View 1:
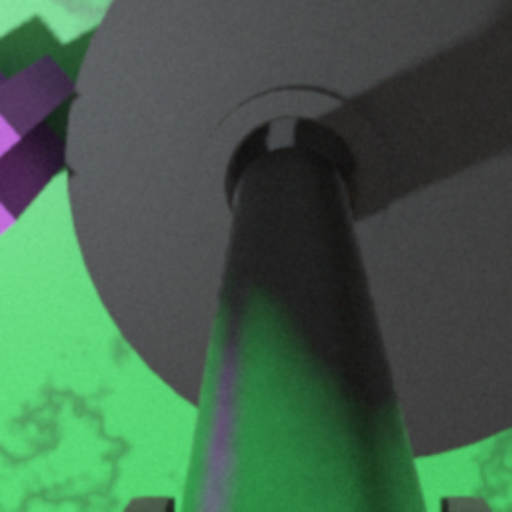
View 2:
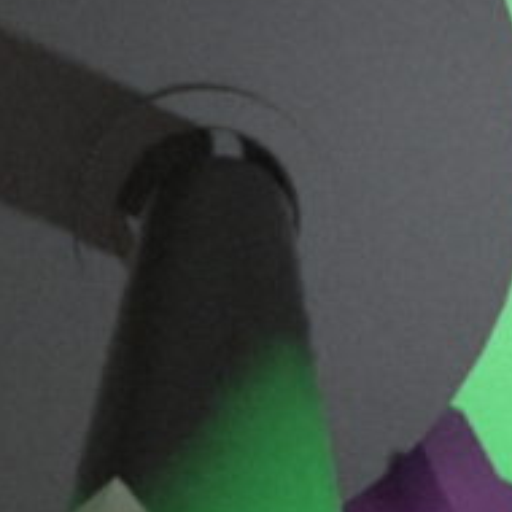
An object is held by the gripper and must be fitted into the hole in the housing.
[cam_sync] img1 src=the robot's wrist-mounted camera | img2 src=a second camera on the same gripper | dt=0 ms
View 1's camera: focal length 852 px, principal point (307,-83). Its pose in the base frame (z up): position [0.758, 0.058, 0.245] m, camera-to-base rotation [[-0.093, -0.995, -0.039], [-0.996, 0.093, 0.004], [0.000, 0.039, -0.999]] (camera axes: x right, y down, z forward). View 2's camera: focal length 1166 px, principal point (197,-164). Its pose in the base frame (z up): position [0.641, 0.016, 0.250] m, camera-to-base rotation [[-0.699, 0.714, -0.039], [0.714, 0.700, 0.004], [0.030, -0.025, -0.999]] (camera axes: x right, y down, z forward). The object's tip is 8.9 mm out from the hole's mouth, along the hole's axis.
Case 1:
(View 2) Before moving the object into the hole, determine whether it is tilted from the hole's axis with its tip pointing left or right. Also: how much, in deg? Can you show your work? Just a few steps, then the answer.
Tip at (217,232)
50 mm back along its center line: (212,351)
If it were straight, that would be at (234,347)
The difference has a component of 23.0 px left
At about 7.35 px/mm, that's 23.0 / 7.35 = 3.1 mm
Its back end leans asin(3.1 / 50) = 4° that way, so its tip points right
Answer: 4 deg right

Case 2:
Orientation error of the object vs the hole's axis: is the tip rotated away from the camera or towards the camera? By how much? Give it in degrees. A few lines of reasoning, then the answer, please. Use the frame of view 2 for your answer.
If it were straight, the object would be seen about 17° from end-on
It's seen about 18° from end-on
Its back end leans 18 - 17 = 1° away from the camera, so its tip points towards the camera
Answer: 1 deg towards

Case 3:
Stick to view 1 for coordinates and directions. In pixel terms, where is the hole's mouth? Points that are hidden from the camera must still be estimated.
(293,184)

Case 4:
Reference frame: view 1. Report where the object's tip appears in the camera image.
(290,203)

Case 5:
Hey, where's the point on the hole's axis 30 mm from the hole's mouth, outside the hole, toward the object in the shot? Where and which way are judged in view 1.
(291,232)

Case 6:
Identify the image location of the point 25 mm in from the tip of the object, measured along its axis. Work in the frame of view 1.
(292,240)

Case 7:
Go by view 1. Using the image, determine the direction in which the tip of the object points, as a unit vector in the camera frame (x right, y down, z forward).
[-0.03, 0.01, 1.00]

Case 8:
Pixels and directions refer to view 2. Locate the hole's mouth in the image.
(206,220)

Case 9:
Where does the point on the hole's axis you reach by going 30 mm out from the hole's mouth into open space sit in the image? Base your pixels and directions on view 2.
(213,277)

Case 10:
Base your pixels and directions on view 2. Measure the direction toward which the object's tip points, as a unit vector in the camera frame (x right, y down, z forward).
[0.03, 0.02, 1.00]

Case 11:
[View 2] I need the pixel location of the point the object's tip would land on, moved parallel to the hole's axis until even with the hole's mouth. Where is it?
(215,217)

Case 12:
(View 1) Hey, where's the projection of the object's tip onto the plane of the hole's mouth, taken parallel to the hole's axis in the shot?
(291,190)

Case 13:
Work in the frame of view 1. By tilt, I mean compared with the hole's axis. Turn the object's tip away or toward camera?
toward

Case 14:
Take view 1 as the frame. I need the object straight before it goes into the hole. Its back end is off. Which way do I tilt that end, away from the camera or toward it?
Away from the camera.
